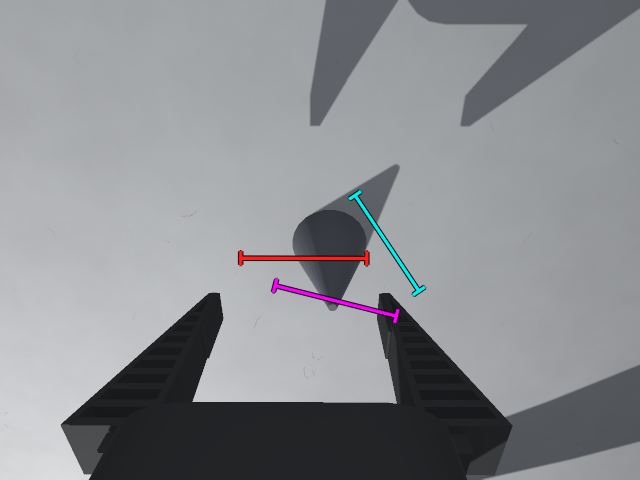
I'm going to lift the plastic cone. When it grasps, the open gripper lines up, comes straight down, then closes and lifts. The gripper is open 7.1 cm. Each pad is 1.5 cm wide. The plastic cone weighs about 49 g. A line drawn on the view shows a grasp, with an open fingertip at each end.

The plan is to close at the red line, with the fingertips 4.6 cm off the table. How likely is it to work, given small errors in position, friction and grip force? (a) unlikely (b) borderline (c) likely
a
